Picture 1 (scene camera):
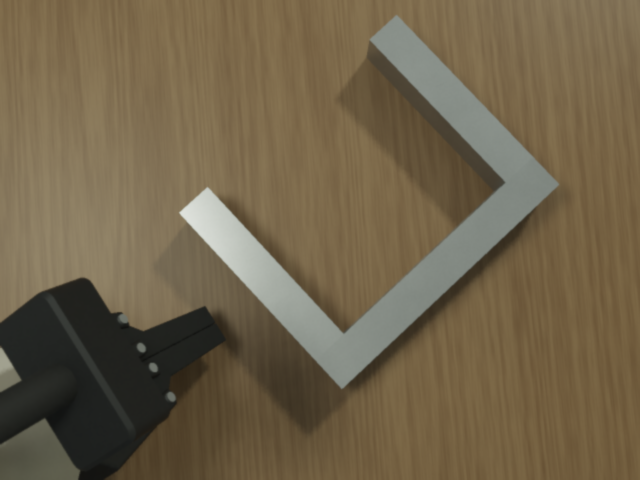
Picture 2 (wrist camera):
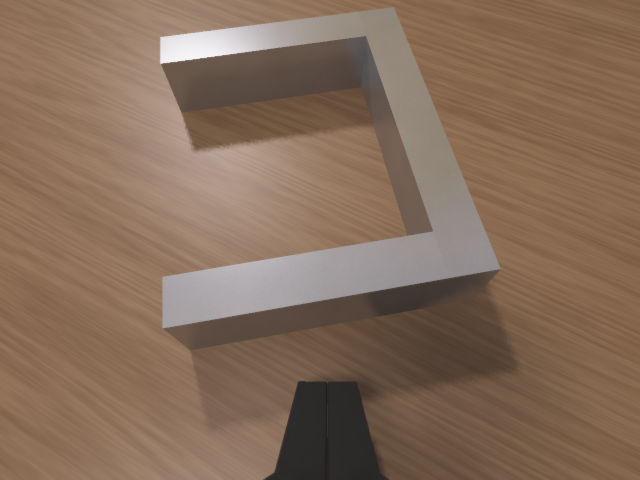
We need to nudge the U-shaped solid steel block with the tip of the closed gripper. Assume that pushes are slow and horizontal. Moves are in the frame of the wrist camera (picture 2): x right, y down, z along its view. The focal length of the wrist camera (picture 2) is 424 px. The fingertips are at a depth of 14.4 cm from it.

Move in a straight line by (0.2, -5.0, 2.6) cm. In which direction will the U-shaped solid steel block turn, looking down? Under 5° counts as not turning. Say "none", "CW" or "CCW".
none

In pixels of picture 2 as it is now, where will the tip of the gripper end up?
(330, 259)

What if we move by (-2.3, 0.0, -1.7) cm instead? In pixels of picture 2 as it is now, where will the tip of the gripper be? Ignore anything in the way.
(252, 435)
